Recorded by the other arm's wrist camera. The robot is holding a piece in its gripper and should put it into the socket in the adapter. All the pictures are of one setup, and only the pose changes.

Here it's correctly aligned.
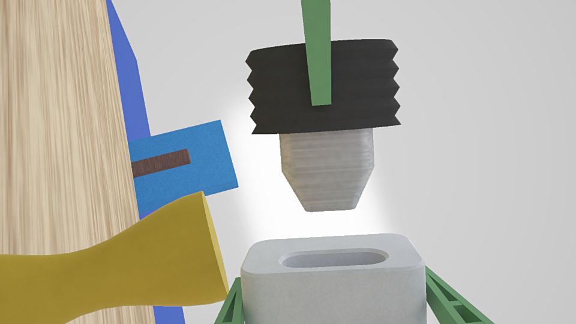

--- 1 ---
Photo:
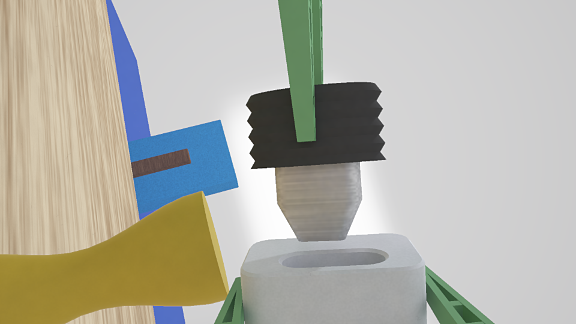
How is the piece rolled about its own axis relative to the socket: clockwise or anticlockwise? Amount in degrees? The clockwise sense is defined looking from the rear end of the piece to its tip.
10° clockwise
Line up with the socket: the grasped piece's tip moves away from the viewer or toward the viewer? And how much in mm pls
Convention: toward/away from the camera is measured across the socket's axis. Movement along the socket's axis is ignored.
7.5 mm toward
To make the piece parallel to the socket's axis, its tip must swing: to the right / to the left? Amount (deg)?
1° left
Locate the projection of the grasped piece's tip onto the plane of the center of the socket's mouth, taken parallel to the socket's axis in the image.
(322, 250)

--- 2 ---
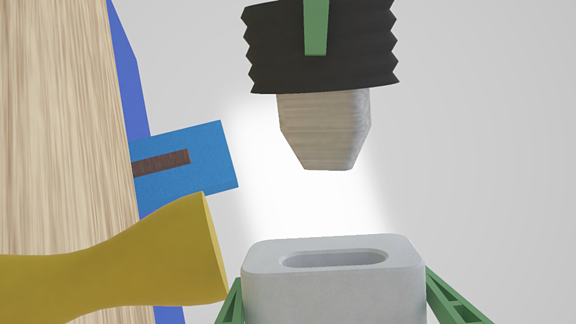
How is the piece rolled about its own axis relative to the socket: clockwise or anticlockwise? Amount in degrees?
22° clockwise
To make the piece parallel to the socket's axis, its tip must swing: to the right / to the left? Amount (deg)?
2° left
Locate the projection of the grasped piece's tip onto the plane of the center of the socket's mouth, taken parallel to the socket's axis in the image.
(333, 257)

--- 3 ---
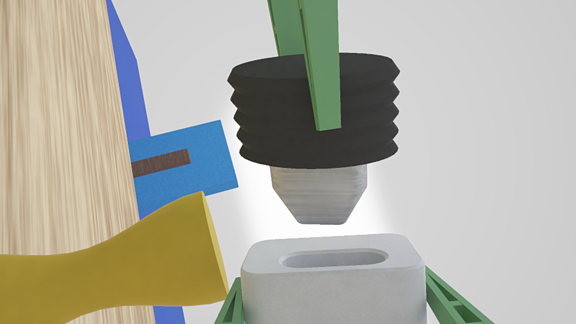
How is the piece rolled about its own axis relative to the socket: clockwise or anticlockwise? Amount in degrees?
8° clockwise
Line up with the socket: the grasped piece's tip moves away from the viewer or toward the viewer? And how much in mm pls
0.0 mm
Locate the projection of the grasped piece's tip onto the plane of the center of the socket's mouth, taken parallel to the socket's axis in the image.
(323, 257)

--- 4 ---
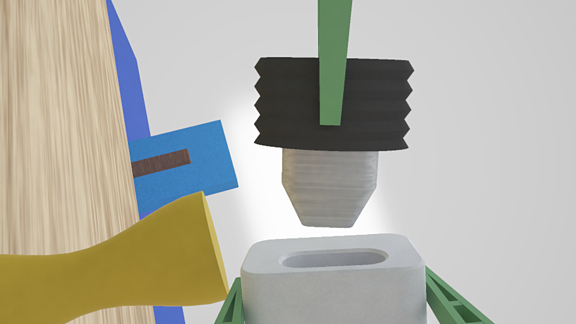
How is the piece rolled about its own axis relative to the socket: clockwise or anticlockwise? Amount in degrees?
0°
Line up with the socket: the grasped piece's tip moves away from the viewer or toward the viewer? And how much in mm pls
2.7 mm away
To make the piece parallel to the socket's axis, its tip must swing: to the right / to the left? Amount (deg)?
6° right
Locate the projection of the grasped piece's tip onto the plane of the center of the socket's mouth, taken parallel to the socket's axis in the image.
(329, 260)

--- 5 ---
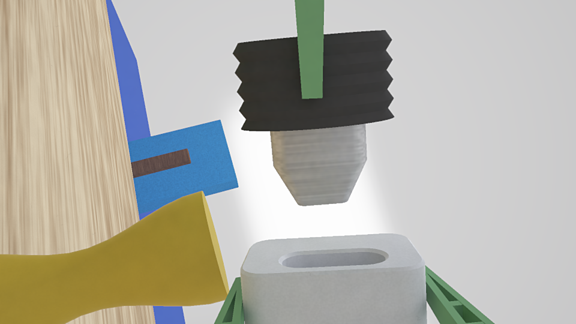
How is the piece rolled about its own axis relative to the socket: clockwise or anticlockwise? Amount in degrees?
3° anticlockwise
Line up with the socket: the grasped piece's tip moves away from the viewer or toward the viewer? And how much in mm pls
0.4 mm away
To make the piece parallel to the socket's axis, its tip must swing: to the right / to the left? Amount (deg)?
0°
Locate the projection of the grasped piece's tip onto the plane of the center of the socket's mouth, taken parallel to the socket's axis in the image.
(326, 258)

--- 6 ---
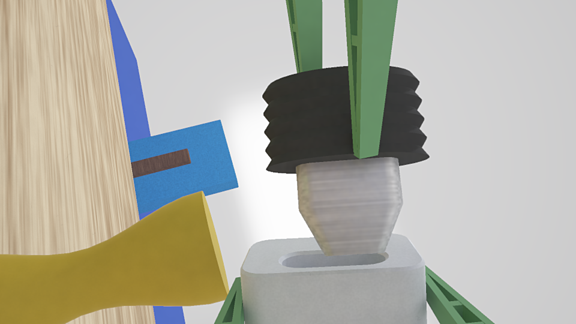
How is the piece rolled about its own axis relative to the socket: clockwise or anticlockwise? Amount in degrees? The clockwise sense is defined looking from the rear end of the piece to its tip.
0°
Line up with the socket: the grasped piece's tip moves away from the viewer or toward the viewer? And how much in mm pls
20.0 mm away
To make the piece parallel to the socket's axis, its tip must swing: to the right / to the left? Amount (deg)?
2° left
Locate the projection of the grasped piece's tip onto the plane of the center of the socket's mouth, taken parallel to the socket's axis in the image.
(356, 281)

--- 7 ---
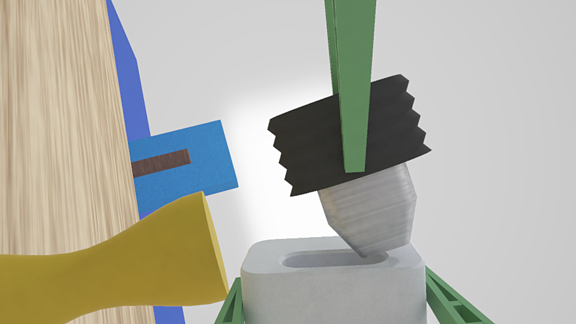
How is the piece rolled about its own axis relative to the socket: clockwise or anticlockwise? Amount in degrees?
1° anticlockwise
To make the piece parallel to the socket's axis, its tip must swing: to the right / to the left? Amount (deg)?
15° left
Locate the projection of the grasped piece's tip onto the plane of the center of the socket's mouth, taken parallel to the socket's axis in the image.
(385, 256)
